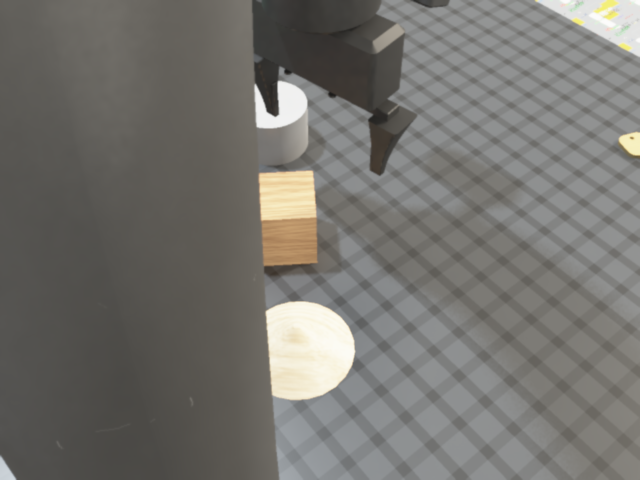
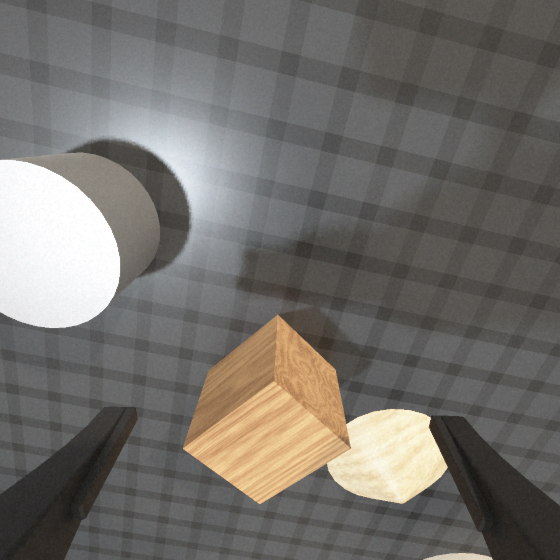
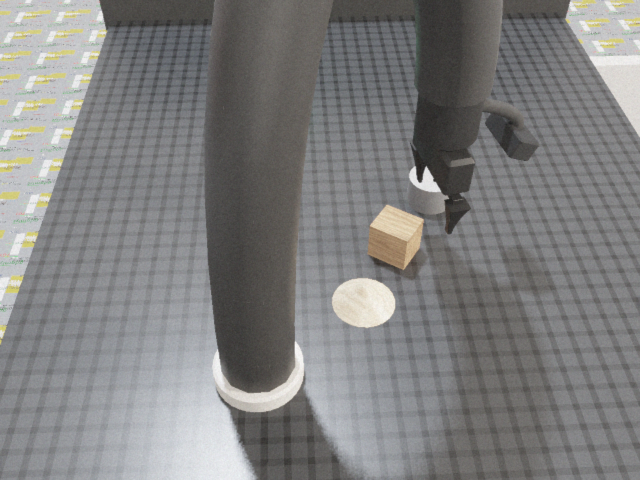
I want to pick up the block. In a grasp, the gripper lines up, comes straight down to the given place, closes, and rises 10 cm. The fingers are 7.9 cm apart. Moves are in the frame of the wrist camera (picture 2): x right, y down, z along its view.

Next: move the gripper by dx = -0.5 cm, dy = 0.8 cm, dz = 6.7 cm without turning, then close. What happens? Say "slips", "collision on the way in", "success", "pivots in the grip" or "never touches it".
success

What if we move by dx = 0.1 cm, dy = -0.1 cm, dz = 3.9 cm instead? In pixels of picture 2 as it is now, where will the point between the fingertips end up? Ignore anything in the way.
(284, 373)

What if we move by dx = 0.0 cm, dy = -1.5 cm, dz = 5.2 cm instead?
(281, 332)

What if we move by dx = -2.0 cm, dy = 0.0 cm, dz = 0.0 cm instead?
(208, 416)

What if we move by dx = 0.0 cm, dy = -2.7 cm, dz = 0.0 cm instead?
(282, 316)

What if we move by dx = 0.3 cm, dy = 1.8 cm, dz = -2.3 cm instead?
(296, 551)

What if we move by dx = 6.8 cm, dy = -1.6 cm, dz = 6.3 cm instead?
(431, 326)

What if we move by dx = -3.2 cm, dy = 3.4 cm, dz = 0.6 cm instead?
(172, 527)

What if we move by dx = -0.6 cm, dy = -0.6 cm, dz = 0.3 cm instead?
(262, 392)
